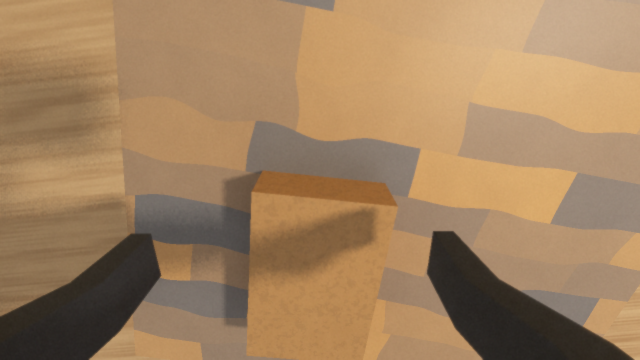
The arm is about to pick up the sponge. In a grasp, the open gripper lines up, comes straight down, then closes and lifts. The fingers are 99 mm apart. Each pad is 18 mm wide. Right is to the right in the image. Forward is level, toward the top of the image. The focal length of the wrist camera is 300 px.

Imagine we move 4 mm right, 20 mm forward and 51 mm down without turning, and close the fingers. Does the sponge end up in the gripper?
No.

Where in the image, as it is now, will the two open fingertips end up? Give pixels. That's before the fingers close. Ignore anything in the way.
(209, 160) and (408, 158)

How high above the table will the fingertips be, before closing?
7 mm
